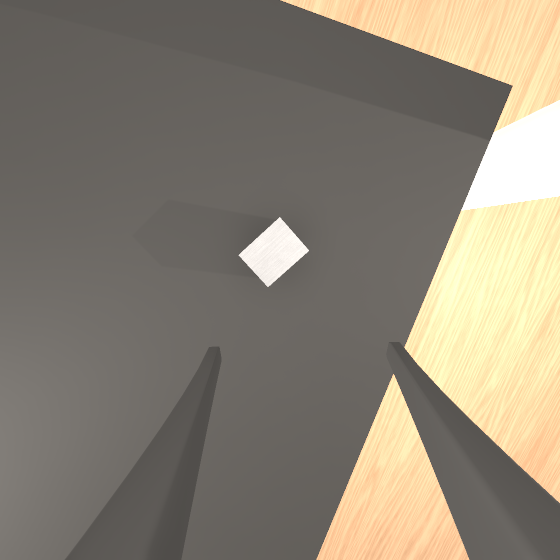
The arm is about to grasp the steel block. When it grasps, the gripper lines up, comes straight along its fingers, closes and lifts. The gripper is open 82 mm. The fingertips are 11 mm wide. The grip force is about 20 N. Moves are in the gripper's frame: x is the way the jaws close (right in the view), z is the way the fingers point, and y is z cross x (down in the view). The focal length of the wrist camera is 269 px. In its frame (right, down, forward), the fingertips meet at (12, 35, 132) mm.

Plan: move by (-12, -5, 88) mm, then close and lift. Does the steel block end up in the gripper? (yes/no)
no
